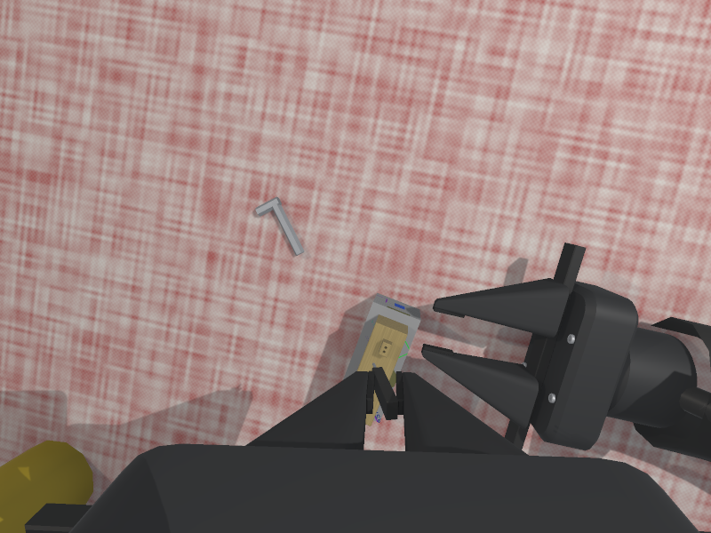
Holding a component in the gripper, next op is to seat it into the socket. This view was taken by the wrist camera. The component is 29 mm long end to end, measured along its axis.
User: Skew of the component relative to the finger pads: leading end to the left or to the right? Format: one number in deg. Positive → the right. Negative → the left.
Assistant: -13
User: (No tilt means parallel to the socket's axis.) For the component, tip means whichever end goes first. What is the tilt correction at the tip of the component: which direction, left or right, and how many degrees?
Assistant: Right, 17°
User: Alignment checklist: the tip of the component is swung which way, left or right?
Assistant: left
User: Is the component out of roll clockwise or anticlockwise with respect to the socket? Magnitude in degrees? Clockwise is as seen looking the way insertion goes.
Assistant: Unclear from this view: probably between 13 degrees anticlockwise and 50 degrees anticlockwise. I'd look again from closer, or from another side.
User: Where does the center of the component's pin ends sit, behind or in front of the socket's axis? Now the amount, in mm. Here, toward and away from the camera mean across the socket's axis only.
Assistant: In front, 17.5 mm
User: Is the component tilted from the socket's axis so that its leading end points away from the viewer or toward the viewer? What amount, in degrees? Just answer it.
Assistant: Toward, 2 degrees
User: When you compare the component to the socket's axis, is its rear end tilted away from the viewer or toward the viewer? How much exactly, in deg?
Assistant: Away, 2 degrees
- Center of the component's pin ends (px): [373, 367]
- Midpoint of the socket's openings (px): [384, 349]
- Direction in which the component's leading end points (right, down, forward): [-0.17, -0.20, 0.97]
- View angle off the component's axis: 28 degrees
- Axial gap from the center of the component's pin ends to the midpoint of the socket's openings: 76.2 mm
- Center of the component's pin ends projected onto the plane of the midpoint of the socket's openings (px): [386, 317]
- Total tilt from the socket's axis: 17 degrees
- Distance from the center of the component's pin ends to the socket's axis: 17.8 mm
